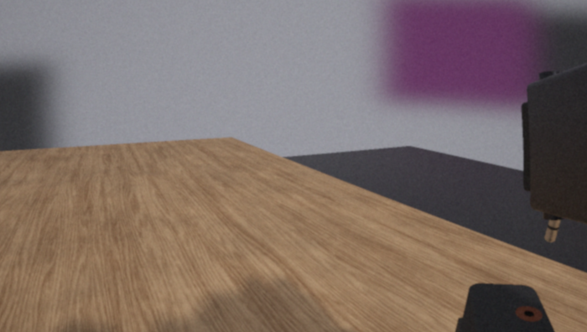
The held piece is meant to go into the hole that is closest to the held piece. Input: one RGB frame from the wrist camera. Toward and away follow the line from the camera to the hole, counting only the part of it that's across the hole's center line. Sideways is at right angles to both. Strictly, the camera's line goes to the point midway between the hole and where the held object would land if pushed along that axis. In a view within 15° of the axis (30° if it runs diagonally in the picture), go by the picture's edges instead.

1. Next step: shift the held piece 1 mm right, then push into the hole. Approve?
Not yet. That move goes the wrong way. Tilt the held piece's rear end 4° left and 8° away from the camera, pivoting on its bottom. Move the held piece 1 mm left. Then slide it straight in.
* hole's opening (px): (528, 313)
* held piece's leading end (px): (549, 240)
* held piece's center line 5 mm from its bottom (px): (553, 225)
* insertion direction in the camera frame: [-0.01, 0.99, 0.15]
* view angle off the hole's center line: 60°
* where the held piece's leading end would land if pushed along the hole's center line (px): (530, 313)
